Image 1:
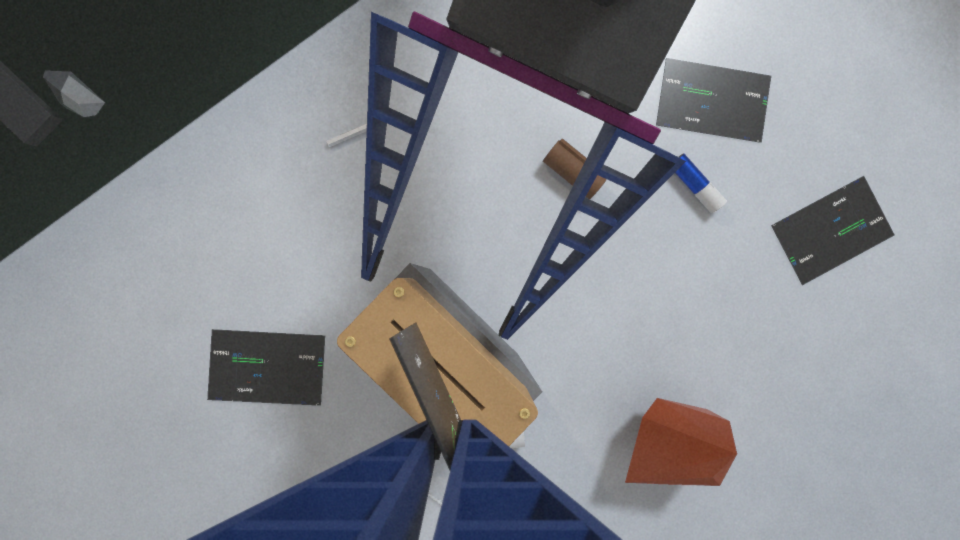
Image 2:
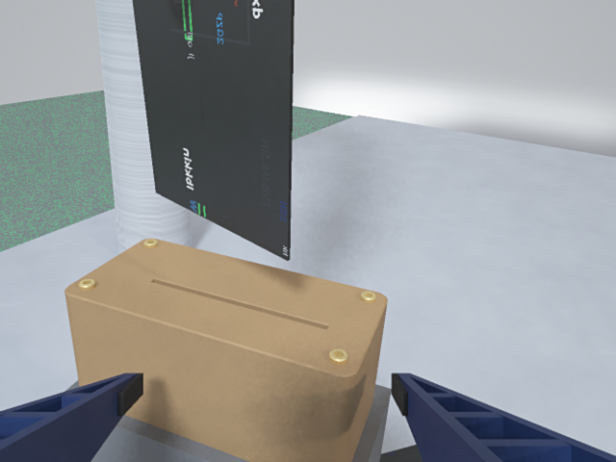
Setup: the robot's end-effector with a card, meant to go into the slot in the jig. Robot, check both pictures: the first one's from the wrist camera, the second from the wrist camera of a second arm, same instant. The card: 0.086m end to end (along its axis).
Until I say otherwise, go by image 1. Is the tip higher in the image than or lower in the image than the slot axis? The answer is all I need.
Lower

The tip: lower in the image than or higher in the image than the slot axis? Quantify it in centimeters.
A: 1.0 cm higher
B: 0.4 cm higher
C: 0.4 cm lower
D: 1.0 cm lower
C
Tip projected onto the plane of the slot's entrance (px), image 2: [216, 297]
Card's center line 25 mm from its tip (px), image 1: [444, 399]
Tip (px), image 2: [215, 223]
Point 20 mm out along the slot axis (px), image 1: [434, 374]

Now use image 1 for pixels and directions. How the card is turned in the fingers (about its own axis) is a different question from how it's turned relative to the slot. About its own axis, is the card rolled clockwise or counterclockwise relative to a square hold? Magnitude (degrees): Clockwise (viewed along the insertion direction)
Counterclockwise, 25 degrees

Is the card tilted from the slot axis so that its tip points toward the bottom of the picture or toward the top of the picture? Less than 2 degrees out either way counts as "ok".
Down

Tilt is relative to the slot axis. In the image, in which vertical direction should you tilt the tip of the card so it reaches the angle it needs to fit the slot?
Up
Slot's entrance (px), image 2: [234, 302]
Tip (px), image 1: [444, 386]
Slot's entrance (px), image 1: [437, 365]
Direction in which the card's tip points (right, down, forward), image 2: [-0.03, 0.88, 0.47]
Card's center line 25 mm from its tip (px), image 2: [209, 132]
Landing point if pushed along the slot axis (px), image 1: [447, 374]
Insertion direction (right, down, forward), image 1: [-0.03, 0.01, 1.00]

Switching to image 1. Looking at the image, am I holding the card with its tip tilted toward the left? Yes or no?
Yes

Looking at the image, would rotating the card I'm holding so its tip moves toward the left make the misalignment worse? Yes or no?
Yes

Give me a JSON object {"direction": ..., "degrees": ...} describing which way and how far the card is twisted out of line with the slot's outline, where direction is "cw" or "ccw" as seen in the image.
{"direction": "cw", "degrees": 21}

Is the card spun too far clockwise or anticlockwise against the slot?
clockwise

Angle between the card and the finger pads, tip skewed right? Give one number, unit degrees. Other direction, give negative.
-5
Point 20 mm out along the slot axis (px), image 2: [235, 238]

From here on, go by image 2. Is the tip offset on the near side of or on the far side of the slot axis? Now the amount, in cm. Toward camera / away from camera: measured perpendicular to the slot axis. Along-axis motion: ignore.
Far side, 0.3 cm

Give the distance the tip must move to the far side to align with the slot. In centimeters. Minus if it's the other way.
-0.3
